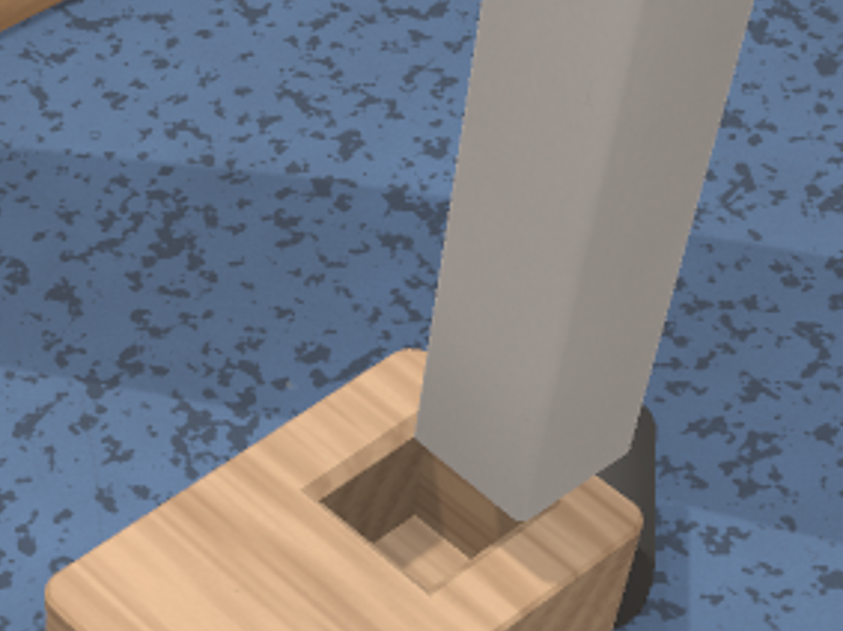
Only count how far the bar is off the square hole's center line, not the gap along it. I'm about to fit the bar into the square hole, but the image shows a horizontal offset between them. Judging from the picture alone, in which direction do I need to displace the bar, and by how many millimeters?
Left, 10 mm.
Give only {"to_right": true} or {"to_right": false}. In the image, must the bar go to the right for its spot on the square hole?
{"to_right": false}
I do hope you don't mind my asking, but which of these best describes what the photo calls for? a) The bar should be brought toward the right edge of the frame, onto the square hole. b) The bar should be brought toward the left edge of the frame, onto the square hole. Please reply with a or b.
b
